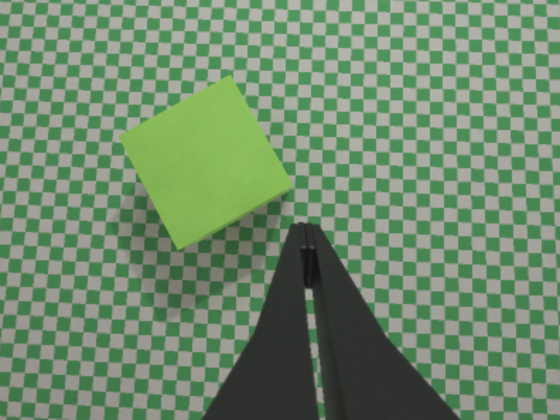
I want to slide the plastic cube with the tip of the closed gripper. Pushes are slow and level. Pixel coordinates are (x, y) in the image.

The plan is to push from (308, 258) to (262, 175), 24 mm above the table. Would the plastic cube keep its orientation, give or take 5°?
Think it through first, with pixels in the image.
In the image, it goes mostly up.
The center of mass is at (213, 167).
The push's line passes right of the center of mass.
Pushing up, right of the center of mass, turns it counterclockwise.
Answer: No
